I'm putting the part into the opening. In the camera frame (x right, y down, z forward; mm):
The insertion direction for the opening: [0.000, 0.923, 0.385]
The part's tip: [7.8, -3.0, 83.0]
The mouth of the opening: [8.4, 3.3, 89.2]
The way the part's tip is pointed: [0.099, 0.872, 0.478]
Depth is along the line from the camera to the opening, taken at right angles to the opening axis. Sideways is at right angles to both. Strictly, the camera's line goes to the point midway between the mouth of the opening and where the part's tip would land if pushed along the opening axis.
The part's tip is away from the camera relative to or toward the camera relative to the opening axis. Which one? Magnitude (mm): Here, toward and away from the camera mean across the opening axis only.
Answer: toward, 3.3 mm
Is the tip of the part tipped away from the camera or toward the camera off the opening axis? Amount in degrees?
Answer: away, 7 degrees
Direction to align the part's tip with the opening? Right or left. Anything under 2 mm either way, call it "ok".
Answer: ok
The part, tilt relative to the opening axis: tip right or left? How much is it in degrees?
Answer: right, 5 degrees
